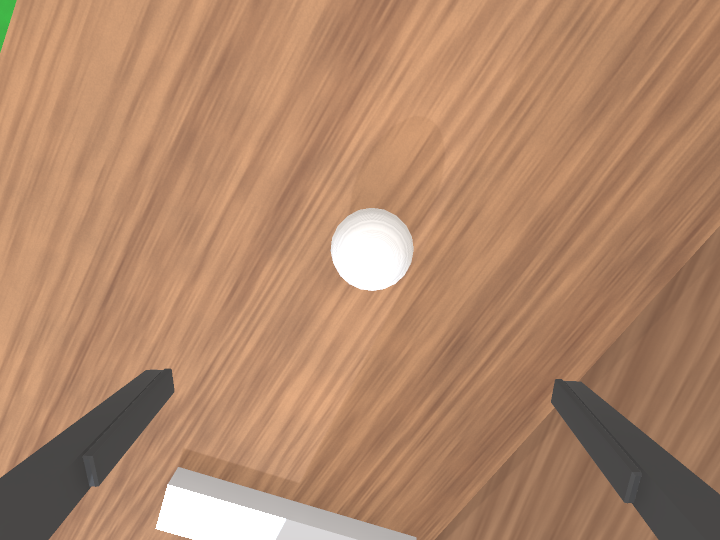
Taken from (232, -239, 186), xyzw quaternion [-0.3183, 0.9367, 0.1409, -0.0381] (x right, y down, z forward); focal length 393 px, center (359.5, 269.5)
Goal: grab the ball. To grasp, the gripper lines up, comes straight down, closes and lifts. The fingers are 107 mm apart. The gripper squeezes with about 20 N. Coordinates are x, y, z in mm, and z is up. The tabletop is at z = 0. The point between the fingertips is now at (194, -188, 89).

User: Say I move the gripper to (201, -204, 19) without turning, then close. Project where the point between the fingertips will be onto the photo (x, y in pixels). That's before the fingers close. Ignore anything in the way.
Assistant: (373, 260)

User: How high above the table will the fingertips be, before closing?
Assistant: 19 mm

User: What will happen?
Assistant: It's held firmly, and lifts cleanly.
